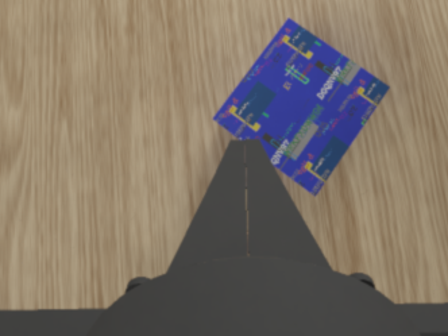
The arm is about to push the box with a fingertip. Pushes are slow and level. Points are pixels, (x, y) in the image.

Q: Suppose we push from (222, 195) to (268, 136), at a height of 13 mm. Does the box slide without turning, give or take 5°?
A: Yes
